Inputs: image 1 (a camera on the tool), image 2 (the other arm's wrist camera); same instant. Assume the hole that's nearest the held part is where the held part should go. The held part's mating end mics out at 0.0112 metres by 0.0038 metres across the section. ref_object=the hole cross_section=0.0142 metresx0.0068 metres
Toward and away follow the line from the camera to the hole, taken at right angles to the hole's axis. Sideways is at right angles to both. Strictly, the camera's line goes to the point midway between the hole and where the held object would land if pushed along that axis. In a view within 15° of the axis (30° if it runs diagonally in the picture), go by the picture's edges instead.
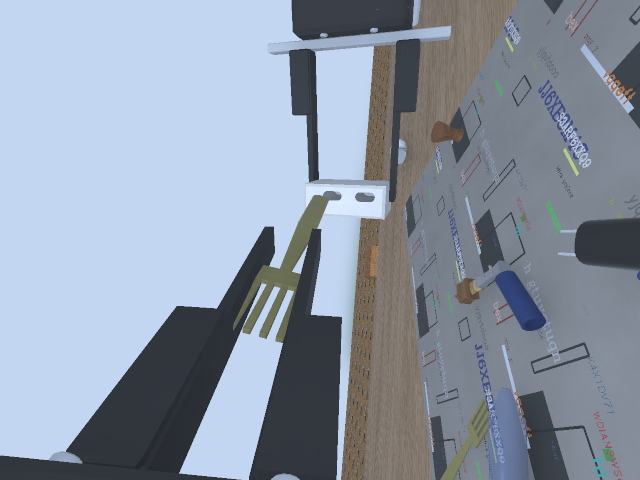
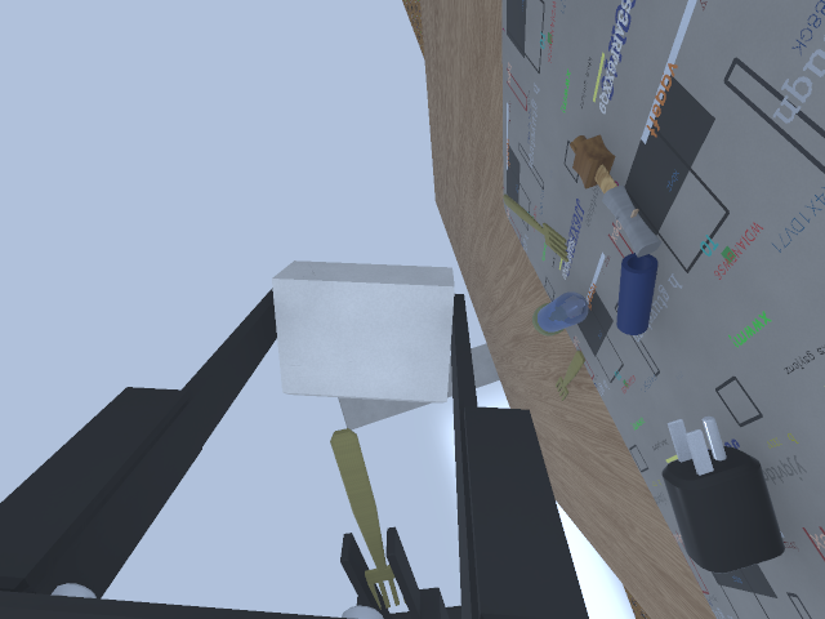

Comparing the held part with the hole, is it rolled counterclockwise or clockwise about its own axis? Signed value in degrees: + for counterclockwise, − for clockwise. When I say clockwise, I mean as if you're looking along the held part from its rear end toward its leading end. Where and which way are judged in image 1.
-13
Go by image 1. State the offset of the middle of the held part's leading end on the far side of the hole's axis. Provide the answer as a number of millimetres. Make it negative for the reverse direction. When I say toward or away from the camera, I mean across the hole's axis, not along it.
1.5
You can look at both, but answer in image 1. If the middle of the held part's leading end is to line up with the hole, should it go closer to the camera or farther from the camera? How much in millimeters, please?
1.5 mm closer
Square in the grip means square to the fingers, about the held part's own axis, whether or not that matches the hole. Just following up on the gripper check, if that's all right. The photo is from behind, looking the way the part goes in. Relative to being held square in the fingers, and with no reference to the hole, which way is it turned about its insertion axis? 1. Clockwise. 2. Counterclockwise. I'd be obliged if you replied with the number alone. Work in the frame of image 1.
1
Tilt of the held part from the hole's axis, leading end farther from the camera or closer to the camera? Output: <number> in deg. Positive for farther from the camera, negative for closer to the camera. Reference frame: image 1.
3
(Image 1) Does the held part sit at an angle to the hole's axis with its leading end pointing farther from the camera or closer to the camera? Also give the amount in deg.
3° farther
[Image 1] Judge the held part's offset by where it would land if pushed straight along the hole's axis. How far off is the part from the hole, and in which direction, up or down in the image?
2.2 mm up
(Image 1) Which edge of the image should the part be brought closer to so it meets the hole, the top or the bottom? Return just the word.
bottom
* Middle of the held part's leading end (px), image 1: (321, 197)
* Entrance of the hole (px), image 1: (332, 195)
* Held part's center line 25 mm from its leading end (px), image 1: (315, 209)
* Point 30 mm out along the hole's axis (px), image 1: (320, 201)
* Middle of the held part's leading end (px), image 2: (341, 431)
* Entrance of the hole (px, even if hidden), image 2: (346, 388)
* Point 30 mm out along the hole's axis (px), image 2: (348, 451)
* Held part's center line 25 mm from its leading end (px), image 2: (353, 472)
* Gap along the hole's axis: 19.2 mm
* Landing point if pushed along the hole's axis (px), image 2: (340, 390)
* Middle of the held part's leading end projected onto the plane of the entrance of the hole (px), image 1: (329, 193)
